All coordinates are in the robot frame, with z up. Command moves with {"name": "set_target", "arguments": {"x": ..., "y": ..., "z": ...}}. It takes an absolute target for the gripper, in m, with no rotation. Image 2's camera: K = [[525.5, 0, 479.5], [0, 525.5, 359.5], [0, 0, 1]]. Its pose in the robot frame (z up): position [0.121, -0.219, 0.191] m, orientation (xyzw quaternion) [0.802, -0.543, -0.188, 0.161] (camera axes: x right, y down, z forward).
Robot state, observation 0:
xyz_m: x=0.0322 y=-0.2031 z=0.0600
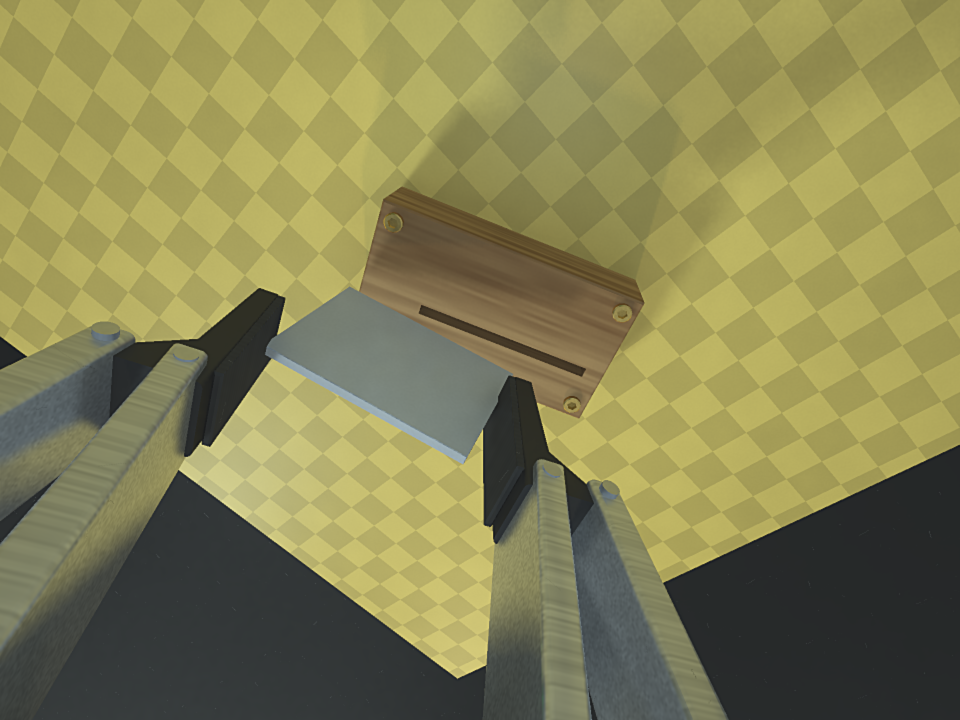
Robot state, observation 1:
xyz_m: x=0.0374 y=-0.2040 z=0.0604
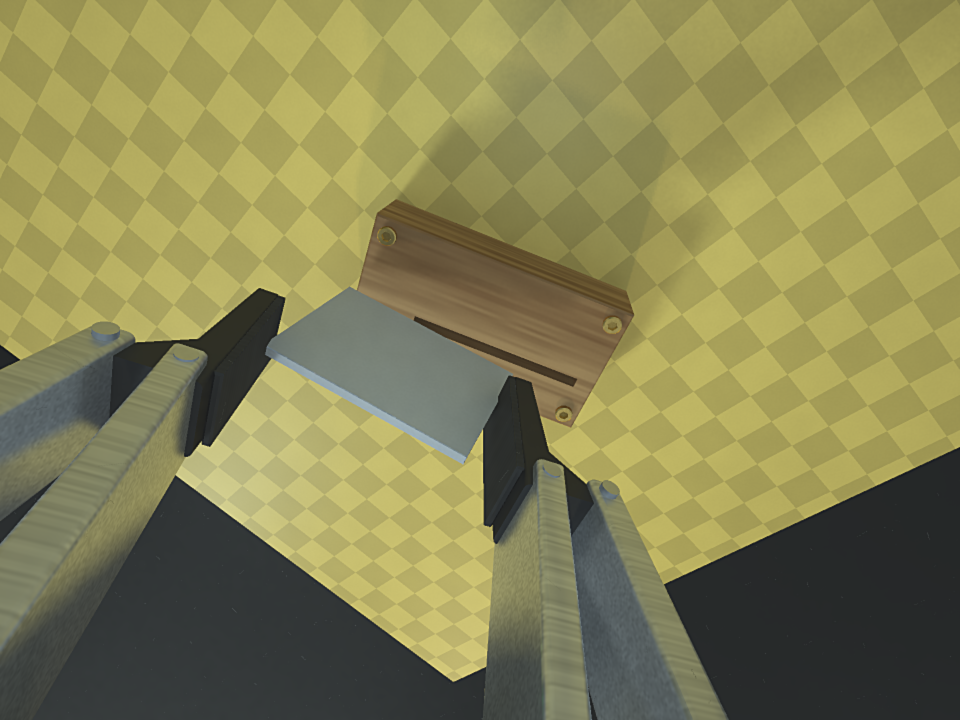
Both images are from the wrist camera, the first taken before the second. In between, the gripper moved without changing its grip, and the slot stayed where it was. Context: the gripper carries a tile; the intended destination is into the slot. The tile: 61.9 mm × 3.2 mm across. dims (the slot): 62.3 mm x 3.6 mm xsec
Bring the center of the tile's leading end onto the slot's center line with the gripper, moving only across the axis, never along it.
{"name": "set_target", "arguments": {"x": 0.0333, "y": -0.2277, "z": 0.0604}}
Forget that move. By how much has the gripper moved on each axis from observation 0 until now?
x=0.0052 y=-0.0009 z=0.0004
